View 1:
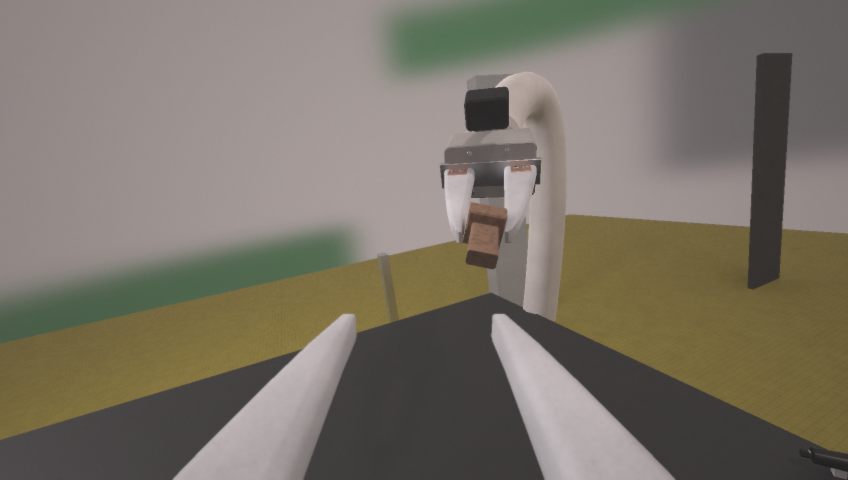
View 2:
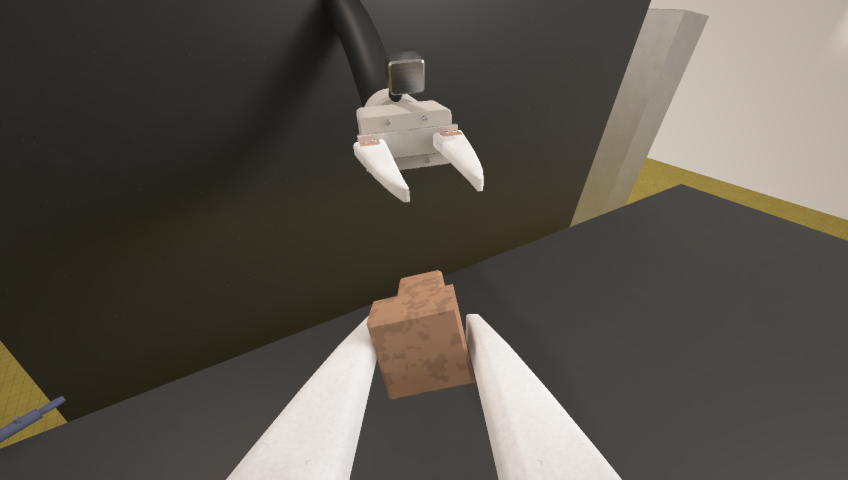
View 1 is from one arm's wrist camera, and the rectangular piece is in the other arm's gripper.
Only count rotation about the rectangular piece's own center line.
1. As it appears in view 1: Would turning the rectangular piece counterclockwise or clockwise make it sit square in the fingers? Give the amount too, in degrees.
counterclockwise, 13°
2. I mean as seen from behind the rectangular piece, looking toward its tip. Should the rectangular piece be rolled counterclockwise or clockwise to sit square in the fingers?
clockwise
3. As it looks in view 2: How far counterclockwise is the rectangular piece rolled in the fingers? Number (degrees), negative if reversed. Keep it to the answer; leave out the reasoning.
13
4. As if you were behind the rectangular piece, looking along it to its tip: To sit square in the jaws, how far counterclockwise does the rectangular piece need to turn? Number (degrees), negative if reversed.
-13
